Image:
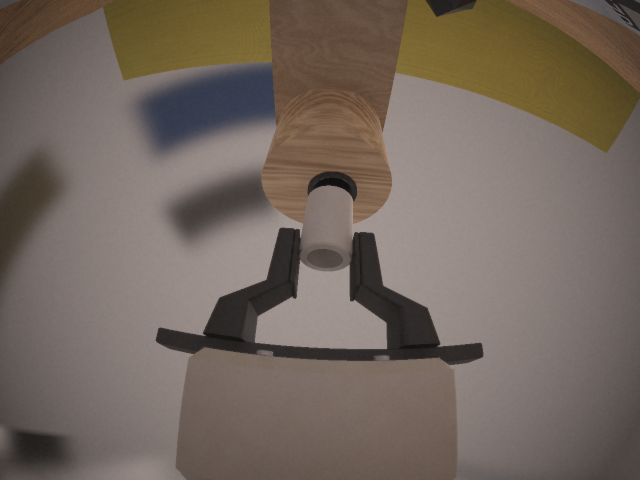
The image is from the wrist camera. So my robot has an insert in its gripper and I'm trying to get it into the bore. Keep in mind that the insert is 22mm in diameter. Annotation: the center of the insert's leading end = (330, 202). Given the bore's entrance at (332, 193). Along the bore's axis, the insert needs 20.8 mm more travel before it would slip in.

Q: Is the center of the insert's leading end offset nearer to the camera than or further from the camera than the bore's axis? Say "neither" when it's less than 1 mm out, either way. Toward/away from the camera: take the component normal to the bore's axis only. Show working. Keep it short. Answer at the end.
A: Leading end at (330, 202), bore at (332, 193)
Gap along the axis ≈ 20.8 mm
Pushed straight in, it lands at (331, 174)
Its miss has a component of 19.7 px nearer to the camera
Scale that way ≈ 1.32 px/mm
Offset = 19.7 / 1.32 = 14.9 mm
Answer: nearer

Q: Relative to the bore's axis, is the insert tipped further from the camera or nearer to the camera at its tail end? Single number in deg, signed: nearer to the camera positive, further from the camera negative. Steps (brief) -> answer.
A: Leading end at (330, 202)
30 mm back along its center line: (325, 255)
If it were straight, that would be at (327, 256)
The difference has a component of 0.6 px nearer to the camera
At about 1.27 px/mm, that's 0.6 / 1.27 = 0.5 mm
Its tail end leans asin(0.5 / 30) = 1° that way, so its leading end points further from the camera
Answer: +1

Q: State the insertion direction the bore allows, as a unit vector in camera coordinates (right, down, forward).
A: [0.05, -0.82, 0.57]

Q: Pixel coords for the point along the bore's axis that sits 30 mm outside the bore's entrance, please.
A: (330, 236)

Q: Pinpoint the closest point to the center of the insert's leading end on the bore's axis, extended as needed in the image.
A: (331, 222)
